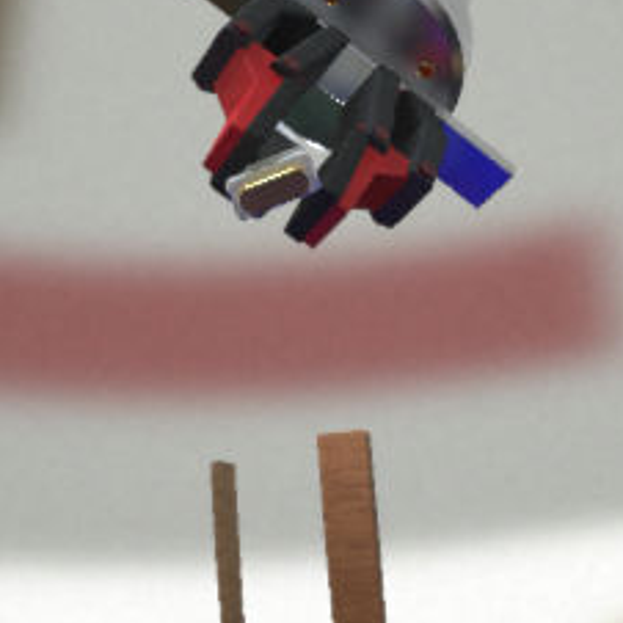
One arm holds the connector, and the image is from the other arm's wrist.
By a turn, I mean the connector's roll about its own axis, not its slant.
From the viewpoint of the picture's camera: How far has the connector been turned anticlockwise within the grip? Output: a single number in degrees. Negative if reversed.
-31
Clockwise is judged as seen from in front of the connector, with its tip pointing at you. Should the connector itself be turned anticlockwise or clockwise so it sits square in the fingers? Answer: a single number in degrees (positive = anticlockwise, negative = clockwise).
31
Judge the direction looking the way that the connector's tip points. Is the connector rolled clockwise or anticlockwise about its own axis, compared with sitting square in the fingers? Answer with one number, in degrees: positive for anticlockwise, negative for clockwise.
31
